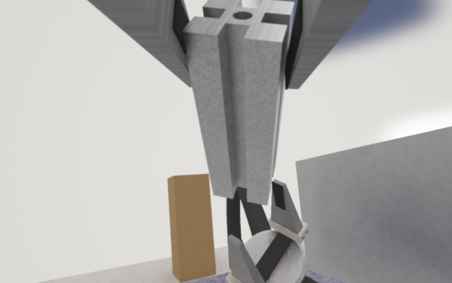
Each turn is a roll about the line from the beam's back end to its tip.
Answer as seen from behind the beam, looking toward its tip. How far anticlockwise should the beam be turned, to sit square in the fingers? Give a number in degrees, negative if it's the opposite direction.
10
